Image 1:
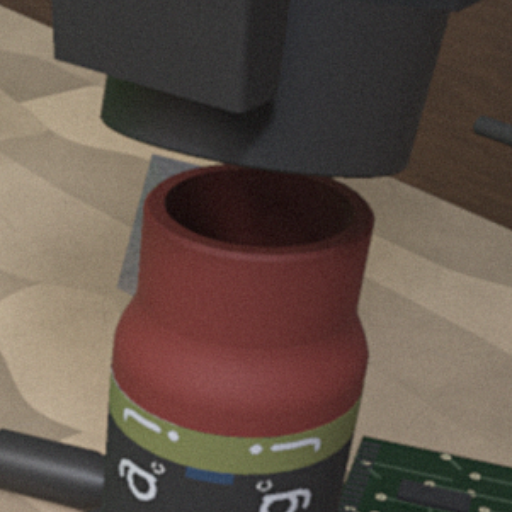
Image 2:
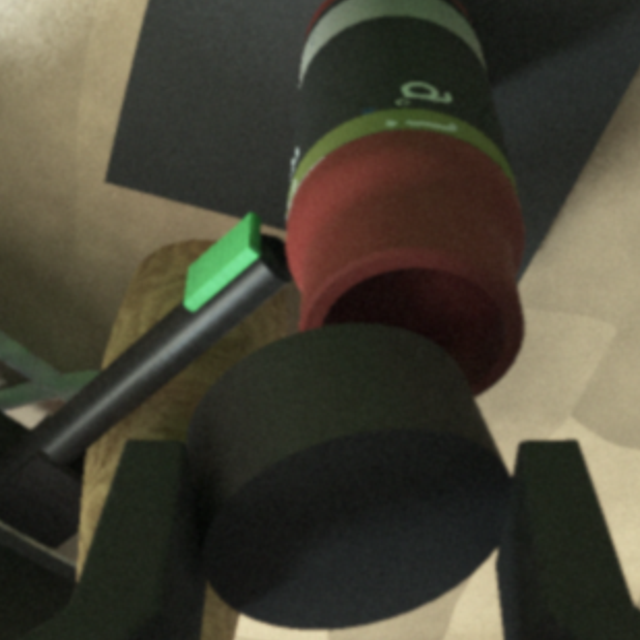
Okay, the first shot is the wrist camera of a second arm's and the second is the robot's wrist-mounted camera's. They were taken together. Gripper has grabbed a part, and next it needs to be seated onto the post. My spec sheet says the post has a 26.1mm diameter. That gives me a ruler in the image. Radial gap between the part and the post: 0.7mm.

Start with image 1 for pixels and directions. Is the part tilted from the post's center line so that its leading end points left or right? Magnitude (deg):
Left, 5°
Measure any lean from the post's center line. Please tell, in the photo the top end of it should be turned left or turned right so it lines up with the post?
left
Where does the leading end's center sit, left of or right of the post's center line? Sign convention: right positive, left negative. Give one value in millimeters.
-1.7
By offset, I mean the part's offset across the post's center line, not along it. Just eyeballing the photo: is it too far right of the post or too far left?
It's too far left.
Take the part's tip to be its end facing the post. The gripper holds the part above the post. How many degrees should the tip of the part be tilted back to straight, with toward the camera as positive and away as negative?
-12°
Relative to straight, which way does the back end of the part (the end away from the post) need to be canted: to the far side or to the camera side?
Camera side
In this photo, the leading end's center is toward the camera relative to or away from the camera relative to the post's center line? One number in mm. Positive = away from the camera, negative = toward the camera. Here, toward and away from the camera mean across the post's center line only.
-9.9
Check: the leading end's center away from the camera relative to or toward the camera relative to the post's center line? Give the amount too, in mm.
Toward, 9.9 mm
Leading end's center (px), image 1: (250,141)
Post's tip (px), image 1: (258,205)
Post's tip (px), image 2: (412,340)
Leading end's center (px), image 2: (330,434)
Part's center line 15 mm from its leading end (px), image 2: (363,540)
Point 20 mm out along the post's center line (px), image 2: (421,475)
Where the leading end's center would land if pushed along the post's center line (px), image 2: (332,364)
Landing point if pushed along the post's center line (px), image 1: (238,242)
